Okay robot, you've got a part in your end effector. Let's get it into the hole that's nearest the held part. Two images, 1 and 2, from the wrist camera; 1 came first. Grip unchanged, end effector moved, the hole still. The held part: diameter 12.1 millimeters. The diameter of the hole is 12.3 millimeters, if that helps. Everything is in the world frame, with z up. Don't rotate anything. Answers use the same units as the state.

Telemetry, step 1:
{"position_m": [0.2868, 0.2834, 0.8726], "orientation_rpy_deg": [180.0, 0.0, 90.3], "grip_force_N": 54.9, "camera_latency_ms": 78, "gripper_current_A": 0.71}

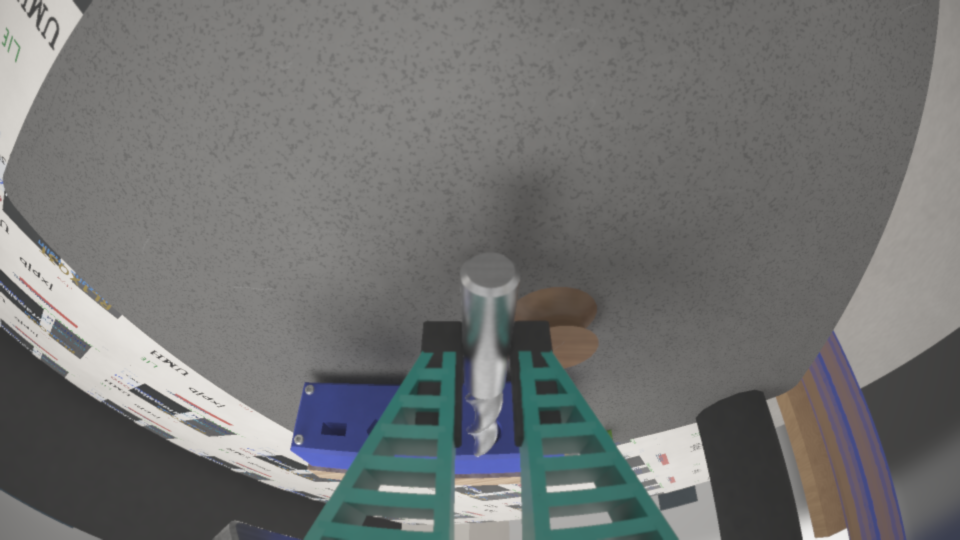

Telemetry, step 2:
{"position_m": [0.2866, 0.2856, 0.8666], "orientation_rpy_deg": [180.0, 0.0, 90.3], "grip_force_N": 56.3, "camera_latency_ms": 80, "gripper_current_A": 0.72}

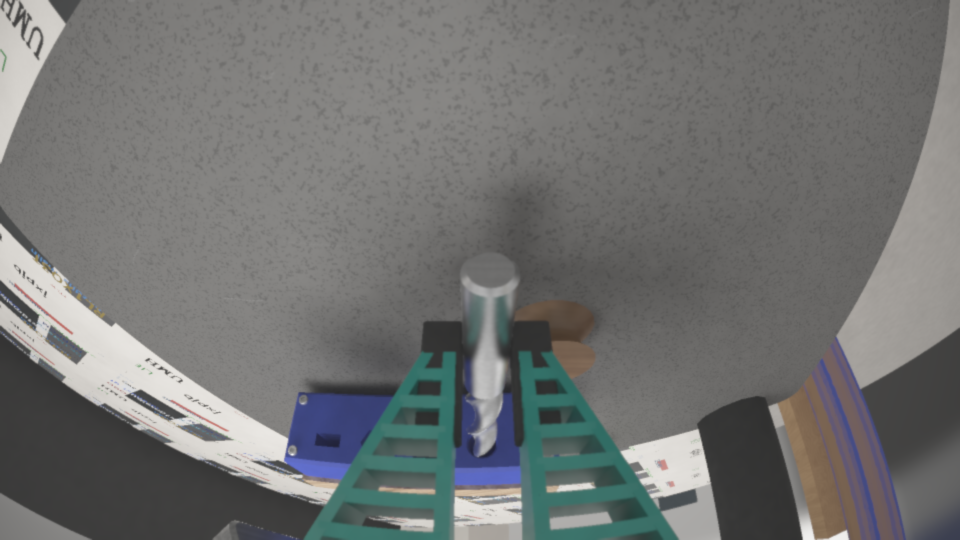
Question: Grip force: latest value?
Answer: 56.3 N
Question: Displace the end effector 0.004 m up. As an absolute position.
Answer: [0.2866, 0.2856, 0.8706]
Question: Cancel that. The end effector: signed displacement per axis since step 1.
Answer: [-0.0002, 0.0022, -0.0060]
